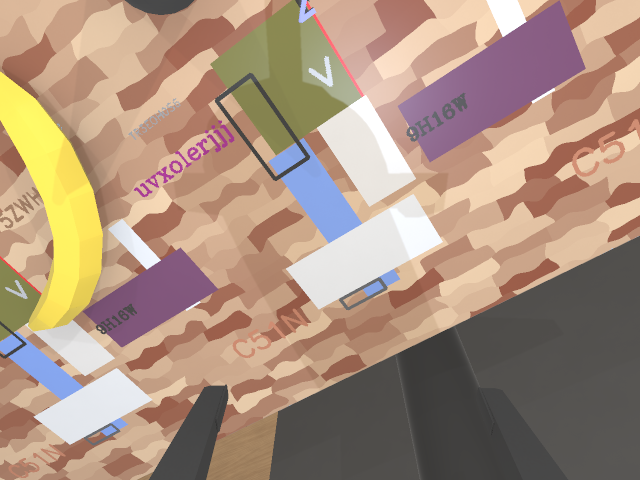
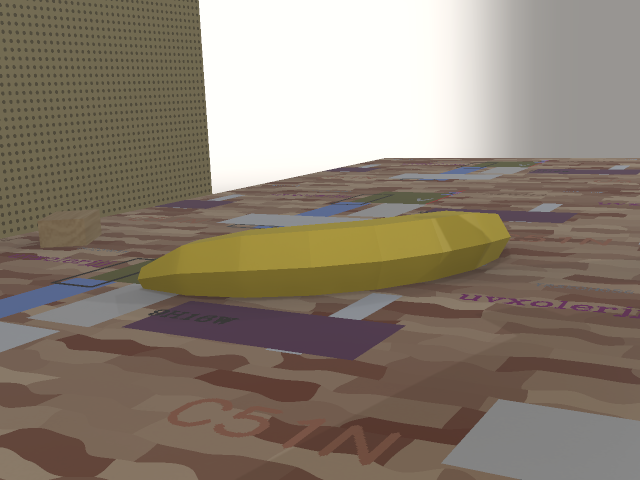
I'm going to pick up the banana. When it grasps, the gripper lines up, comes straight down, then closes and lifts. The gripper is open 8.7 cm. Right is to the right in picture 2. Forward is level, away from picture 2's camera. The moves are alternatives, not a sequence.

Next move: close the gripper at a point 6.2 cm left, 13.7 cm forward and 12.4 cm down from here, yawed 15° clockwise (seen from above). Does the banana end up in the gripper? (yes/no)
yes

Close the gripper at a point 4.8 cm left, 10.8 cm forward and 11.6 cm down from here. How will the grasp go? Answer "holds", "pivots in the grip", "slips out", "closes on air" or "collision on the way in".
collision on the way in

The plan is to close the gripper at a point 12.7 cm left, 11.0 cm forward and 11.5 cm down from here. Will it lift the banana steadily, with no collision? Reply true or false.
false

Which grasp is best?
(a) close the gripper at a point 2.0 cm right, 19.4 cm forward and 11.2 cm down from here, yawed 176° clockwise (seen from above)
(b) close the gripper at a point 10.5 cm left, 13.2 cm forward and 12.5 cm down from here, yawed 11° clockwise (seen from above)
(b)

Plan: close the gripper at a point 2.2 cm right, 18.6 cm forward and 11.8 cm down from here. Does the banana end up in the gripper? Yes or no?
No

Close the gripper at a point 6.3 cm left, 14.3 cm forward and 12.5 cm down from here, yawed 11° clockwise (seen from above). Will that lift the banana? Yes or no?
Yes

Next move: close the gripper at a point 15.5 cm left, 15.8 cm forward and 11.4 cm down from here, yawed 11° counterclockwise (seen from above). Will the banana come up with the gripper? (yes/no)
no

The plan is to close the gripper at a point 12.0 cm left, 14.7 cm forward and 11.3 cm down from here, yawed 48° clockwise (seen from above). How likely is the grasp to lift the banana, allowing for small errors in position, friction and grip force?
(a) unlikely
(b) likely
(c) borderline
c
